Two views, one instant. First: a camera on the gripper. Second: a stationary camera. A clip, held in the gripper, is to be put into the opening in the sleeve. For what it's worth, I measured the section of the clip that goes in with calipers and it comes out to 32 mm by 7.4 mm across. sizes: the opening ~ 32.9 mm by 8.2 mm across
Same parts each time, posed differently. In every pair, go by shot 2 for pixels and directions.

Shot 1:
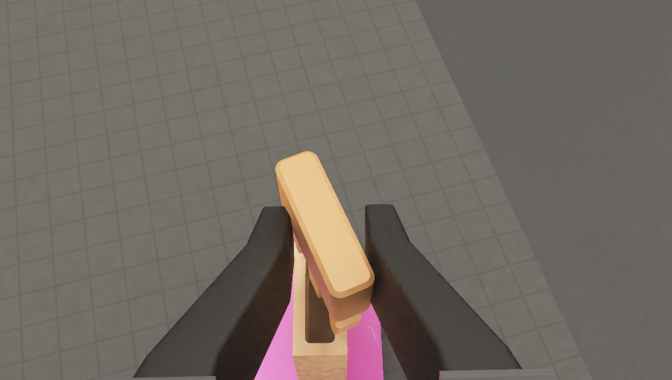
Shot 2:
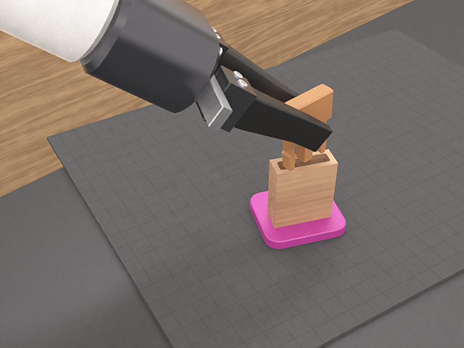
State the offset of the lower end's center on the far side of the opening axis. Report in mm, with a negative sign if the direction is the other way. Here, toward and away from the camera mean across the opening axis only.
-2.1

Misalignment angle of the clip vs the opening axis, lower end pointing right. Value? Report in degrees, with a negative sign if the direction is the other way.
2

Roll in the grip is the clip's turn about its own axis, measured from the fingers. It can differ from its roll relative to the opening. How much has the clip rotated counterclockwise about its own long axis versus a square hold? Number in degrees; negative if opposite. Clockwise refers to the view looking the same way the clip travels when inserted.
22

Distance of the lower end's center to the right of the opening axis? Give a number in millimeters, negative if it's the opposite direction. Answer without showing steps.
0.2

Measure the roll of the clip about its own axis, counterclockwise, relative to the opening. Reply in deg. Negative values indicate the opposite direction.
22

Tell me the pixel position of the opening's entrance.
(303, 161)

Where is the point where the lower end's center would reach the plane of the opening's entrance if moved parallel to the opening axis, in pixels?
(303, 163)

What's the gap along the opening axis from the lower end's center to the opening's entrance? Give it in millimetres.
4.0 mm

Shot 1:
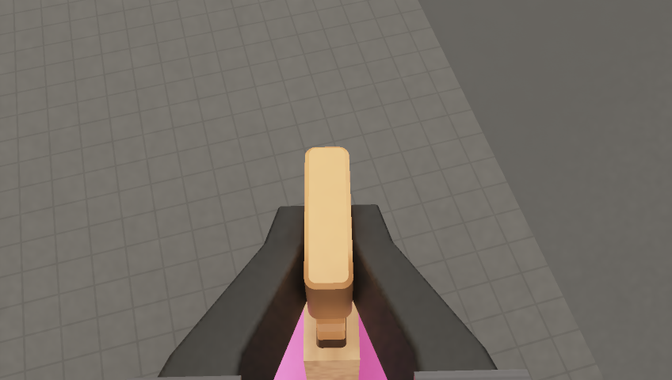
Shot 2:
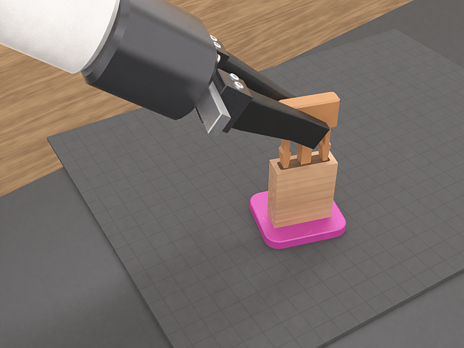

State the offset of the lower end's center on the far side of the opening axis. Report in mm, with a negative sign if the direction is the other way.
0.0

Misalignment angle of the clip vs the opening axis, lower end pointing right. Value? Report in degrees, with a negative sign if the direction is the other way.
0

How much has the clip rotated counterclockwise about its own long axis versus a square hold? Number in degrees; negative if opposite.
0

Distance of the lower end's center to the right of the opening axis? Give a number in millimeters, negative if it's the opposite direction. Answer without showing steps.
0.0

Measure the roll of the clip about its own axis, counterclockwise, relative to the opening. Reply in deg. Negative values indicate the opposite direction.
0

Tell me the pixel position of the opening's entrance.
(303, 161)

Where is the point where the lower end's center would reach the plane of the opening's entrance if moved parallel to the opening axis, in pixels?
(303, 161)

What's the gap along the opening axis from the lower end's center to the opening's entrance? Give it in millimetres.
0.7 mm
